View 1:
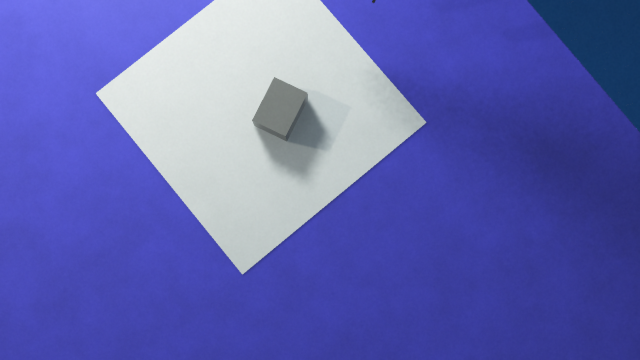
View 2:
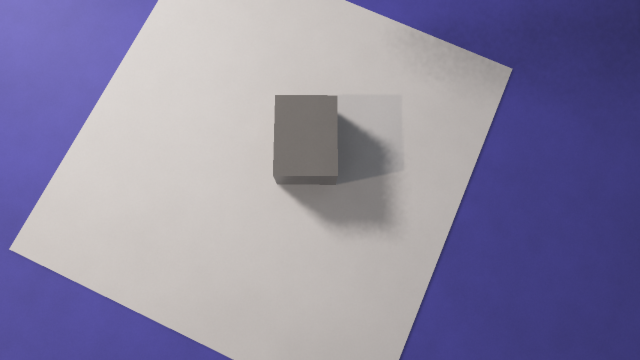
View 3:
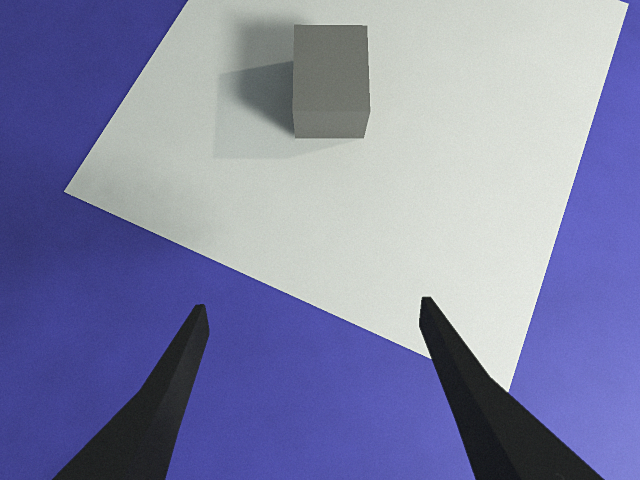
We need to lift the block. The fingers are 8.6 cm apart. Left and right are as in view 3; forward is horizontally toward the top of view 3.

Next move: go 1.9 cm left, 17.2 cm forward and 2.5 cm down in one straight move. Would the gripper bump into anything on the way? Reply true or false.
false
